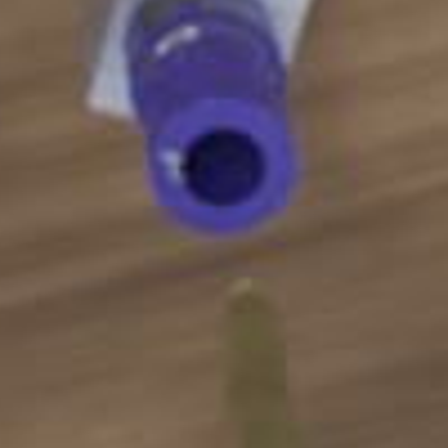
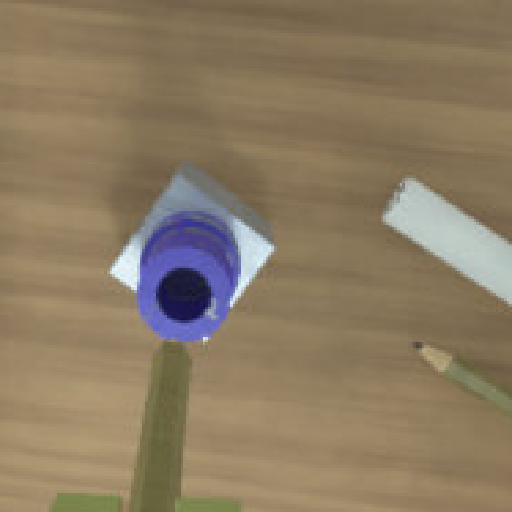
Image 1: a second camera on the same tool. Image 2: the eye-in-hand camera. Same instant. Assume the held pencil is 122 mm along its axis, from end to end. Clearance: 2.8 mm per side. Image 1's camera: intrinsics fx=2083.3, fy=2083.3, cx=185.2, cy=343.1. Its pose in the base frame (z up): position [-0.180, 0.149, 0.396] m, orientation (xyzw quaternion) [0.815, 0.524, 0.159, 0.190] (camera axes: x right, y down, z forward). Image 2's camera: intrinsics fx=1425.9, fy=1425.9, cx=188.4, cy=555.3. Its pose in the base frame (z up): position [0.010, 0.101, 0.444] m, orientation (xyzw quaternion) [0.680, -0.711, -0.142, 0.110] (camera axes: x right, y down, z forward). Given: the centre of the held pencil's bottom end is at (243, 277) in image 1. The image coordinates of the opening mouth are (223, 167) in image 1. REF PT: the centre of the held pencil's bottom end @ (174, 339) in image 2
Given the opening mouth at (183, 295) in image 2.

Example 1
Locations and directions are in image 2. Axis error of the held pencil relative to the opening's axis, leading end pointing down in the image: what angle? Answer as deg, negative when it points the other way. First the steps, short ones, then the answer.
Leading end at (174, 339)
50 mm back along its center line: (164, 420)
If it were straight, that would be at (161, 397)
The difference has a component of 23.8 px down in the image
At about 5.34 px/mm, that's 23.8 / 5.34 = 4.5 mm
Its tail end leans asin(4.5 / 50) = 5° that way, so its leading end points up in the image
Answer: -5
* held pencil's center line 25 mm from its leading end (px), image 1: (252, 352)
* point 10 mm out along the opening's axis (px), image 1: (228, 194)
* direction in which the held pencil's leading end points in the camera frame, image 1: [-0.02, -0.40, 0.91]
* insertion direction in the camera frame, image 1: [-0.06, -0.48, 0.88]
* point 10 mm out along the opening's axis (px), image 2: (182, 303)
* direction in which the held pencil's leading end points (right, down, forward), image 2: [0.03, -0.43, 0.90]
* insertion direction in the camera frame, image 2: [0.04, -0.35, 0.94]
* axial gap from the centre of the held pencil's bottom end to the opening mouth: 41.6 mm
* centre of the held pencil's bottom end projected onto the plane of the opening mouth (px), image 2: (182, 303)
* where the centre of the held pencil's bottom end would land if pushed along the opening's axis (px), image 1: (220, 156)
